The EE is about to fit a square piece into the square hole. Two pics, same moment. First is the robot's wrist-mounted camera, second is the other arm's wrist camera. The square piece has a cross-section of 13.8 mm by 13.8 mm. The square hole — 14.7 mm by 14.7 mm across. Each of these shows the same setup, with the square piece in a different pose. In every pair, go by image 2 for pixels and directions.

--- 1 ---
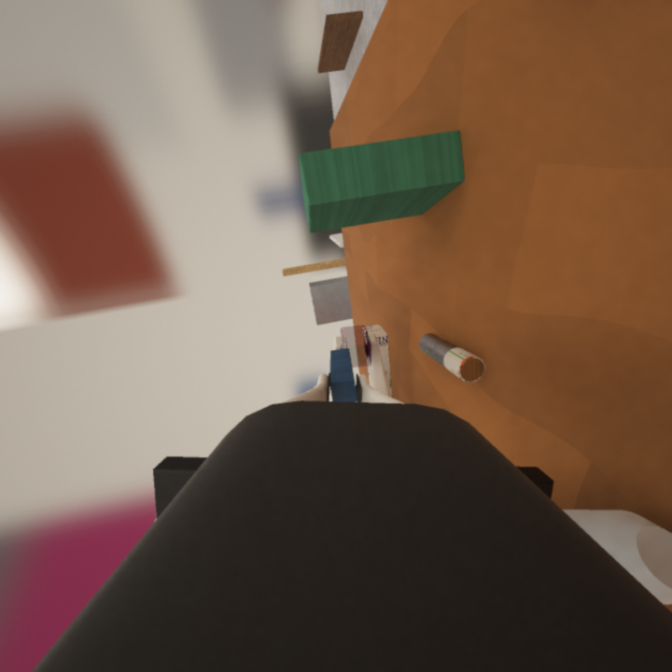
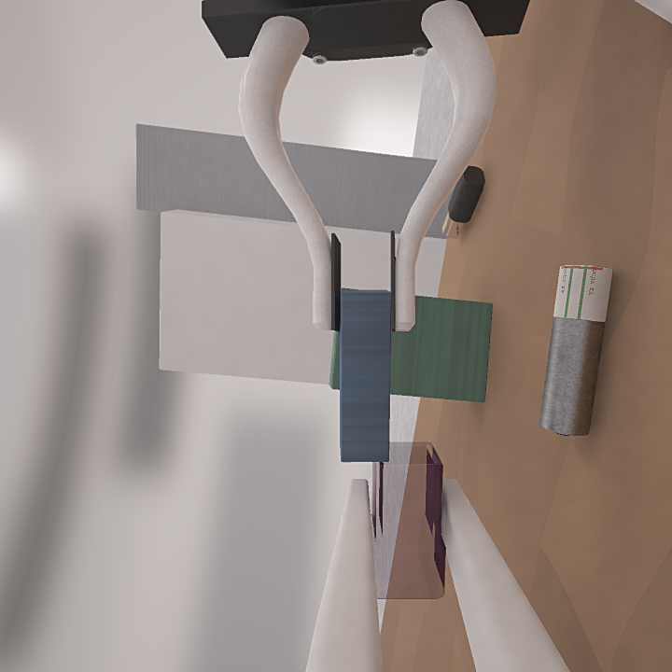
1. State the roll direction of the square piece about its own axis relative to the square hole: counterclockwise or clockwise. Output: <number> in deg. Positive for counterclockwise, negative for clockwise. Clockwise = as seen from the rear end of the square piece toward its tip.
1

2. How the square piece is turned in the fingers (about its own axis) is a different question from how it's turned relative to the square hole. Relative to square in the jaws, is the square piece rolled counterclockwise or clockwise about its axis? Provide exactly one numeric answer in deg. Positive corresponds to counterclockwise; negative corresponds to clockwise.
9

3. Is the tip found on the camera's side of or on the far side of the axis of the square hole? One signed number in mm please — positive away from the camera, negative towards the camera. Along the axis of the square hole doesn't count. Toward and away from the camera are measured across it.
-2

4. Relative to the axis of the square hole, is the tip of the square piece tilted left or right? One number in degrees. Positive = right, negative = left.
0

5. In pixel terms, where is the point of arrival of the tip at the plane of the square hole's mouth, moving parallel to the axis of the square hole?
(363, 453)

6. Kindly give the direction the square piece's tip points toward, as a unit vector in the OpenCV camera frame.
[0.00, 0.99, 0.14]

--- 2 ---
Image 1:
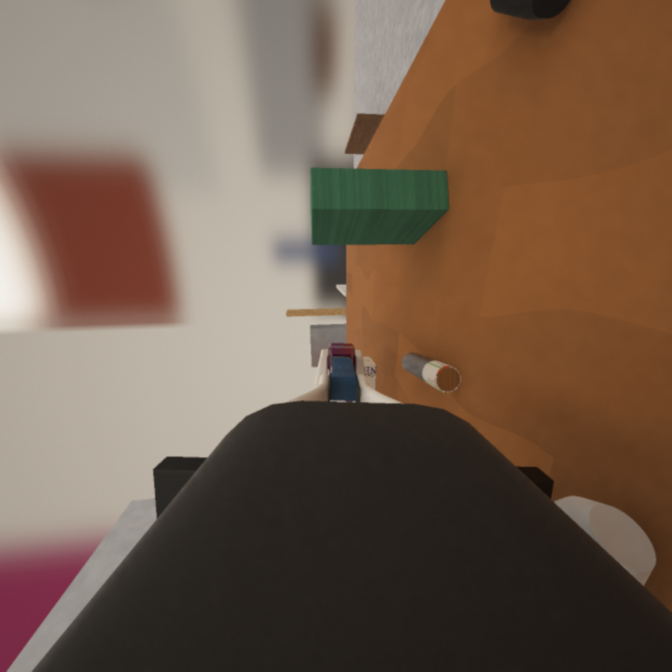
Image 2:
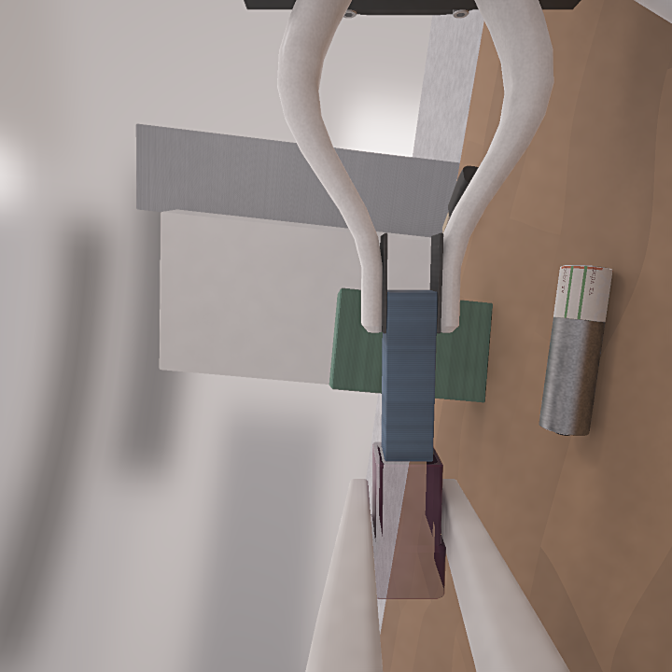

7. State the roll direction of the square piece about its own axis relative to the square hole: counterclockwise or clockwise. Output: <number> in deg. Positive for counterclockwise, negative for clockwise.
0

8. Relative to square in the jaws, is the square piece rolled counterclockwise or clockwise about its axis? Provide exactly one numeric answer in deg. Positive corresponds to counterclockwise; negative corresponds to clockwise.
0

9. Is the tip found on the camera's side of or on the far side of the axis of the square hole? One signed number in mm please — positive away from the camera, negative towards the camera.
0

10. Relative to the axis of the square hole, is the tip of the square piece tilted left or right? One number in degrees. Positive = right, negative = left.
0

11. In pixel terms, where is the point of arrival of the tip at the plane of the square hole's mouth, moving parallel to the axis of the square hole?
(406, 452)

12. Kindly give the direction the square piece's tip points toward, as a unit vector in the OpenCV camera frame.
[0.00, 0.99, 0.14]
